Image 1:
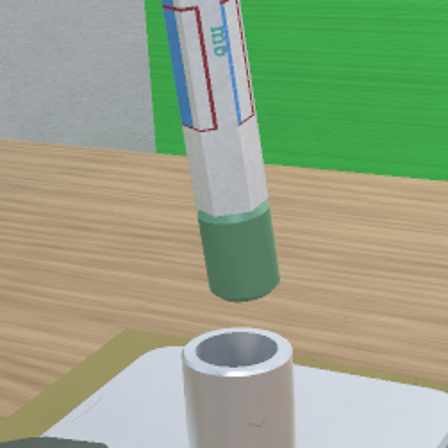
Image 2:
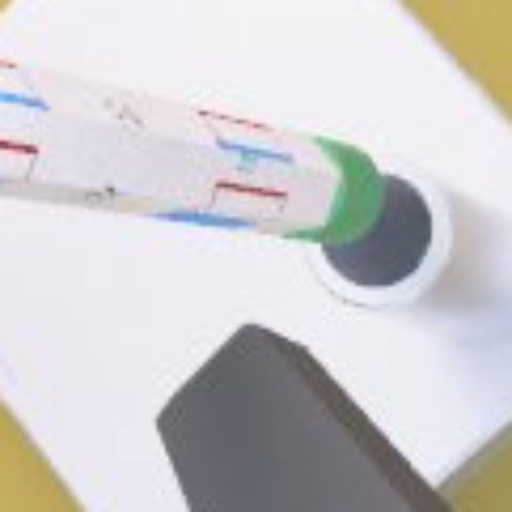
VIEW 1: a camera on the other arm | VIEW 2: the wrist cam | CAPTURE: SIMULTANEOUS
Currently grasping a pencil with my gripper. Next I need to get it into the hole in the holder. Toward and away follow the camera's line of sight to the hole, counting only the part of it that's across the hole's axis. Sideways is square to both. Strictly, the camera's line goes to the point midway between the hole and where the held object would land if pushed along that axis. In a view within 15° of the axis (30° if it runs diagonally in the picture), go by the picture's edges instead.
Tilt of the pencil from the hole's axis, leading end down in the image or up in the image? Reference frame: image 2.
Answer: Up
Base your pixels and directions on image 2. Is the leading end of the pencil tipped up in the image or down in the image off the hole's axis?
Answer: Up
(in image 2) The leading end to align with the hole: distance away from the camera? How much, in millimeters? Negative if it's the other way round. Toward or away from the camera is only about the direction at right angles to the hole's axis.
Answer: -2.0
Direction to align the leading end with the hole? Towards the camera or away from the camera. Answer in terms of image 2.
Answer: Towards
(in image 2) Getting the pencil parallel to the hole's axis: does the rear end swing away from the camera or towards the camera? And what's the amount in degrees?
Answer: Away, 2.6°
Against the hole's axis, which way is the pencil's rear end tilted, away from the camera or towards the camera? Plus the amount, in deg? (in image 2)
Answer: Towards, 2.6°
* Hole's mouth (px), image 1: (236, 349)
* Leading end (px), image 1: (245, 289)
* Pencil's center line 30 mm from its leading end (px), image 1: (213, 83)
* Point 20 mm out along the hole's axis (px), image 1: (228, 214)
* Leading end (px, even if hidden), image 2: (337, 193)
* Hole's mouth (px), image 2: (375, 230)
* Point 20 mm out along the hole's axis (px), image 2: (306, 197)
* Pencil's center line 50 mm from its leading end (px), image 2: (132, 153)
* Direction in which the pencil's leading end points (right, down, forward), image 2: [0.50, 0.11, 0.86]
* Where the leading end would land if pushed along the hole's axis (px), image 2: (364, 207)
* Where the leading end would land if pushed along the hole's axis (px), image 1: (248, 342)
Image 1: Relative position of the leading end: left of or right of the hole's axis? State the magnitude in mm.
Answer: Right, 1.8 mm
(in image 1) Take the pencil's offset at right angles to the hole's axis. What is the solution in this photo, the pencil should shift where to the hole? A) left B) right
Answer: A
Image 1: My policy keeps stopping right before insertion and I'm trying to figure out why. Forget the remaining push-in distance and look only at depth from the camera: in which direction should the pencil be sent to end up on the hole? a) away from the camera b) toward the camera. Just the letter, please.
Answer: b
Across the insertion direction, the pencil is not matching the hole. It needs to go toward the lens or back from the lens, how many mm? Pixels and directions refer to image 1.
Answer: Toward the lens, 1.9 mm.
